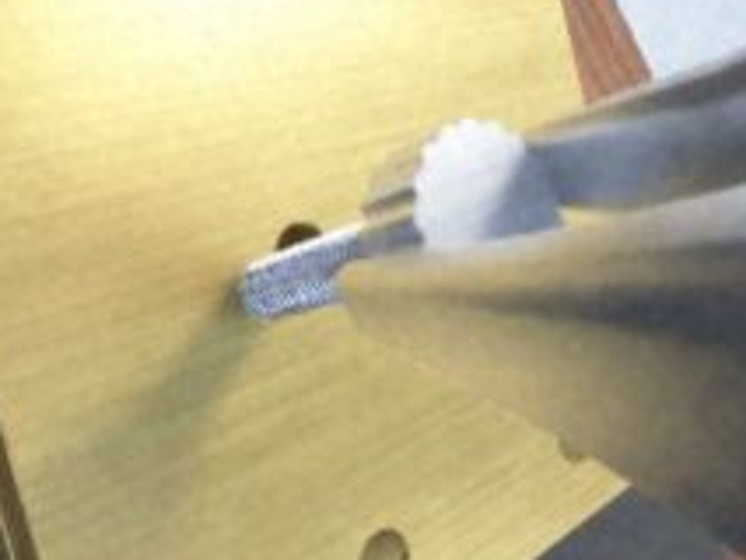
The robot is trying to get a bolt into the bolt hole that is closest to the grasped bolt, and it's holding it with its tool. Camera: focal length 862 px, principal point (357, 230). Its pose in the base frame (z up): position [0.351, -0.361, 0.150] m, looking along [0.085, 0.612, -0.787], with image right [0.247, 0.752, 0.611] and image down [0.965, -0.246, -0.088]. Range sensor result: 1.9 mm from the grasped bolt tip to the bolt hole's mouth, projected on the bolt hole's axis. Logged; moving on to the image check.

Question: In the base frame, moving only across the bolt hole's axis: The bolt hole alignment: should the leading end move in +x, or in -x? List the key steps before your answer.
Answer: Move down in the image ≈ -5.2 mm, along [0.98, -0.20, 0.00]
Move away from the camera ≈ 9.0 mm, along [0.20, 0.98, 0.00]
x: -5.2 × 0.98 + 9.0 × 0.2 = -3.3 mm
=> -x

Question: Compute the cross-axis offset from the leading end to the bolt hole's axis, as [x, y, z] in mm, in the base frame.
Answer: [-3.3, 9.9, 0.0]

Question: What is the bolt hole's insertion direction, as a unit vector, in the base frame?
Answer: [0.00, 0.00, -1.00]

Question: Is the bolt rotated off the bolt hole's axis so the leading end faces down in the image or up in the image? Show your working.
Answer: Leading end at (266, 290)
50 mm back along its center line: (491, 221)
If it were straight, that would be at (500, 275)
The difference has a component of 54.9 px up in the image
At about 8.85 px/mm, that's 54.9 / 8.85 = 6.2 mm
Its back end leans asin(6.2 / 50) = 7° that way, so its leading end points down in the image
=> Down

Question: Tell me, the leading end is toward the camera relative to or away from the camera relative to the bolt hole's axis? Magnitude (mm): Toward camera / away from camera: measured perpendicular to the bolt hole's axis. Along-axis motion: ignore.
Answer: Toward, 9.0 mm

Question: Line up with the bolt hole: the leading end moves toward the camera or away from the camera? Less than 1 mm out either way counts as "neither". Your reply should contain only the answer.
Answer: Away

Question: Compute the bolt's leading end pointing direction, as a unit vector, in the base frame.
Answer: [0.12, -0.02, -0.99]
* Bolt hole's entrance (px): (303, 255)
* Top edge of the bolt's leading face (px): (261, 261)
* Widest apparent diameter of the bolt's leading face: 60 px
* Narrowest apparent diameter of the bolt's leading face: 51 px
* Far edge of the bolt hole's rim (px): (330, 252)
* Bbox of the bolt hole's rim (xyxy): [275, 221, 330, 288]
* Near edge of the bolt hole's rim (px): (275, 257)
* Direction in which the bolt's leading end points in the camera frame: [-0.59, 0.21, 0.78]
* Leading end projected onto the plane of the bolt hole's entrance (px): (260, 291)
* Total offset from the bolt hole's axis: 10.4 mm
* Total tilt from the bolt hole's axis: 7°
